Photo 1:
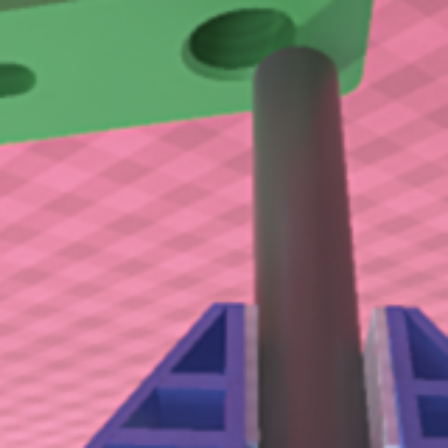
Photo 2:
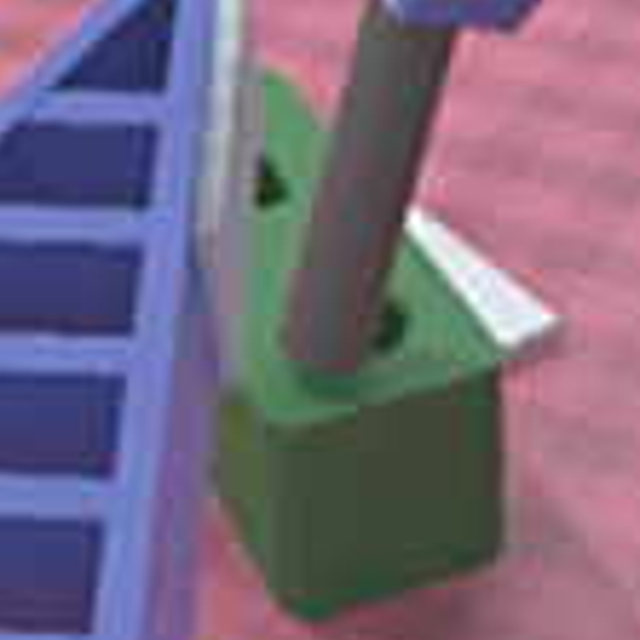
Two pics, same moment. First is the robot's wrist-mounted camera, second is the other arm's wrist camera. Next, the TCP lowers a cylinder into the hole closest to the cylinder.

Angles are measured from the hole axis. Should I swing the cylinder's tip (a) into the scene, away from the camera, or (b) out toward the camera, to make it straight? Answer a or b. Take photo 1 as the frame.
b
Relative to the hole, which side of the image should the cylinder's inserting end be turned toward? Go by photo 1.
Left
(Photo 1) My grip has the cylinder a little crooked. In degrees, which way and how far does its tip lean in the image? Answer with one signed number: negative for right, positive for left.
-4.1°
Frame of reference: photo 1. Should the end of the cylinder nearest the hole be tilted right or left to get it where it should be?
left
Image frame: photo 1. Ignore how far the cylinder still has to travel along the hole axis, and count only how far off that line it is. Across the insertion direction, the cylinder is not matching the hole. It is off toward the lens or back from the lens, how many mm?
Back from the lens, 7.8 mm.
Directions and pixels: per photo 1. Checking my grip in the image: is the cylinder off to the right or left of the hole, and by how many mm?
Right, 6.6 mm
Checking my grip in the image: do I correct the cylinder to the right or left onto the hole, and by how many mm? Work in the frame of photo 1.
Left, 6.6 mm
